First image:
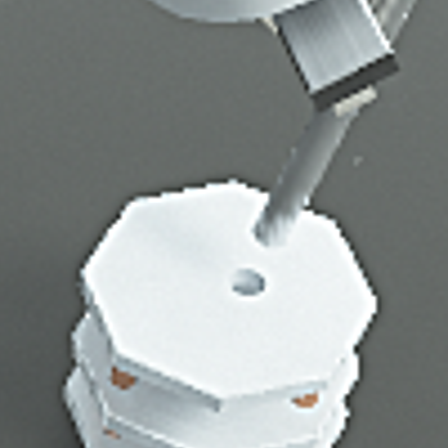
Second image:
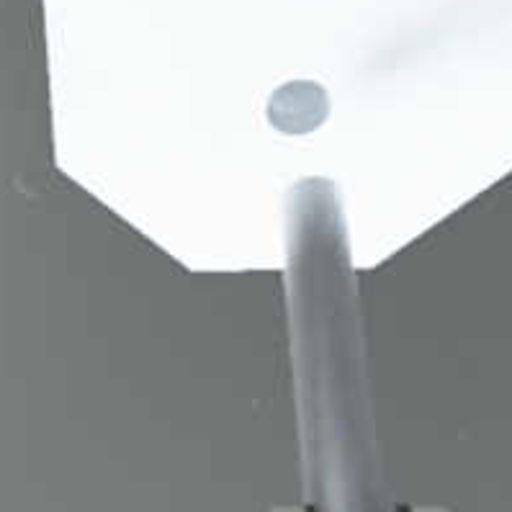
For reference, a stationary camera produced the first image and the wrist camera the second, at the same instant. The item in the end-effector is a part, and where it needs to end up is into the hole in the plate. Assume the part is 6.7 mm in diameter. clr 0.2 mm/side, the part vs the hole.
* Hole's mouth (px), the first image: (247, 282)
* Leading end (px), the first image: (267, 237)
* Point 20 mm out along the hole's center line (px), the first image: (262, 206)
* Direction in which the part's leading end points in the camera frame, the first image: [-0.28, 0.61, 0.74]
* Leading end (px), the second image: (310, 193)
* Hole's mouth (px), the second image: (298, 108)
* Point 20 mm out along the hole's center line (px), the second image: (321, 230)
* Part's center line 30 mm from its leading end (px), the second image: (340, 467)
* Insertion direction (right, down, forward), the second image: [-0.03, -0.75, 0.66]
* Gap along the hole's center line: 11.1 mm
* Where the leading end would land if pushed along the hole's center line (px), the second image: (298, 128)
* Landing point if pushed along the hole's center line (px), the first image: (259, 279)
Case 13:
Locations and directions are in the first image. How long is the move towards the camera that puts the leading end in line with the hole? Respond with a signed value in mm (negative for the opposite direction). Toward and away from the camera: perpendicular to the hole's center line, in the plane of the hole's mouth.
1.4
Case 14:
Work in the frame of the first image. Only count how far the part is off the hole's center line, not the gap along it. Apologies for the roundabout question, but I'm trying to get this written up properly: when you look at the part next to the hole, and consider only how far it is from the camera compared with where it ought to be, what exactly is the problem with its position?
It's too far from the camera
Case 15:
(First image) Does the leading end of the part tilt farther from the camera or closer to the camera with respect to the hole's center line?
Closer
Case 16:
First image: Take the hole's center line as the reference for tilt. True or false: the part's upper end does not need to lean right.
true
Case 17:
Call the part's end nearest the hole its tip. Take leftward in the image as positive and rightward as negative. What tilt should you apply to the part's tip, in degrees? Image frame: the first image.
-13°
